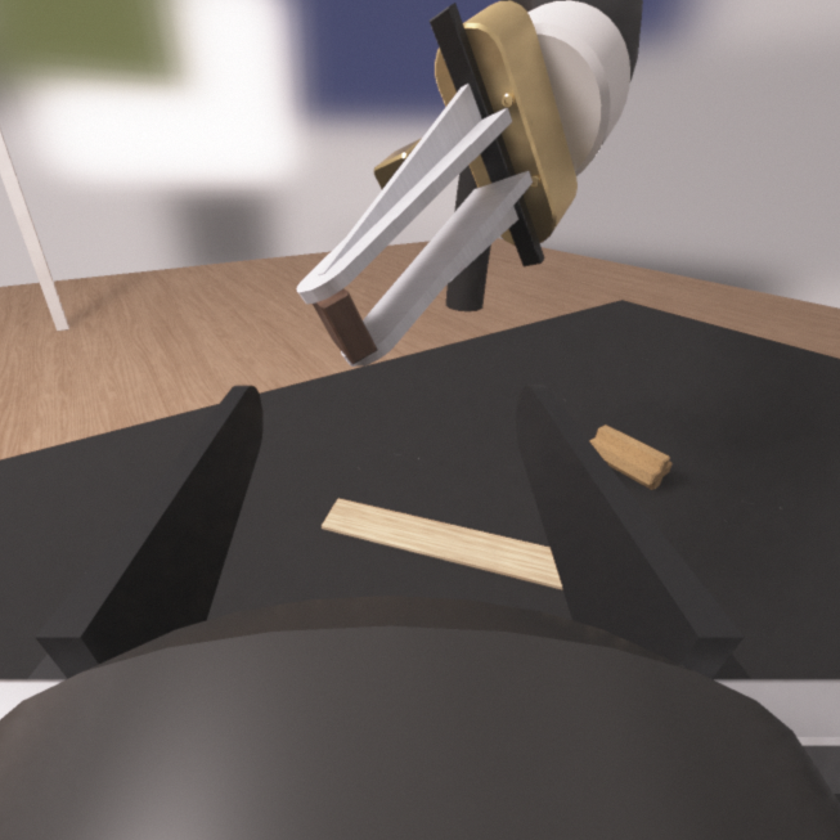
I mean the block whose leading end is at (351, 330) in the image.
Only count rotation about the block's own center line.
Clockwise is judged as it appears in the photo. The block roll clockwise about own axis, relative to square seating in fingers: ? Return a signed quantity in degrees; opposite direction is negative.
6

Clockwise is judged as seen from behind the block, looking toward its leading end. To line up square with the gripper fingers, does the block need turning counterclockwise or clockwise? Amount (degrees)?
Clockwise, 6 deg

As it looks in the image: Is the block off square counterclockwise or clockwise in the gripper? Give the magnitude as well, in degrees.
Clockwise, 6 deg

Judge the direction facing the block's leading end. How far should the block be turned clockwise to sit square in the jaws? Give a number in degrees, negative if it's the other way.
-6
